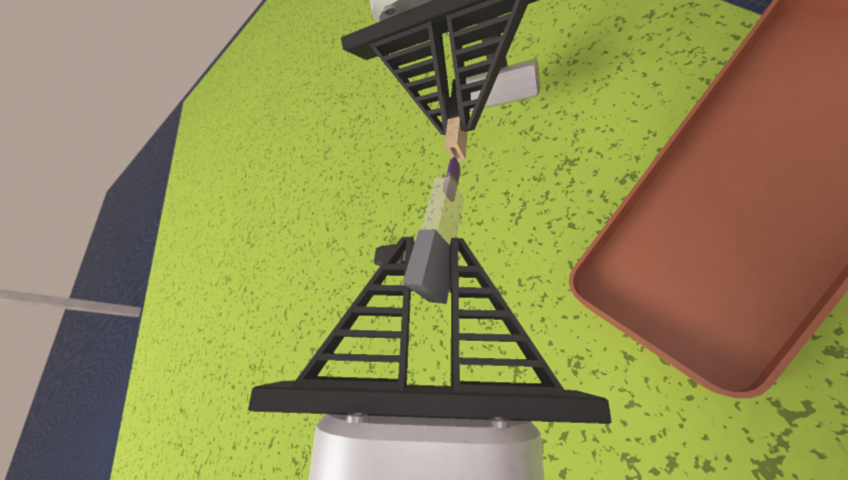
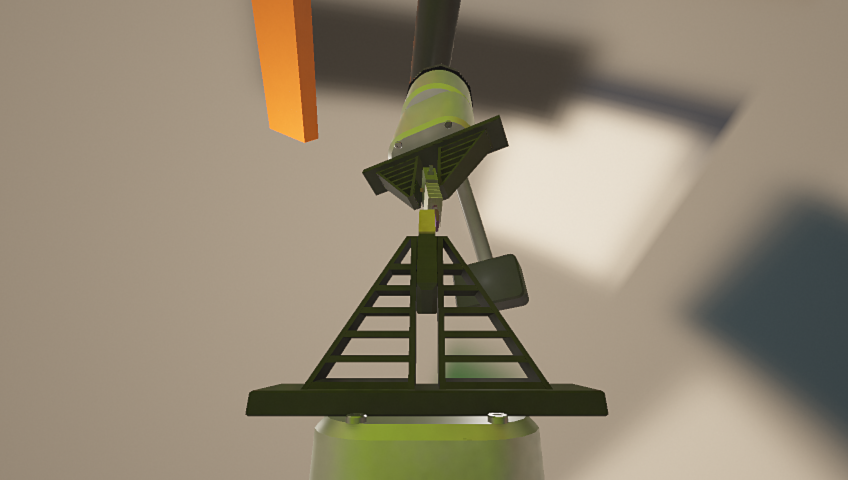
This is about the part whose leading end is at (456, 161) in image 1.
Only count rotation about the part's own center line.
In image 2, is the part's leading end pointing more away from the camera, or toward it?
toward

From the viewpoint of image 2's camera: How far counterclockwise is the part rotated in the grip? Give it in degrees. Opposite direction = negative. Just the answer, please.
-27.5
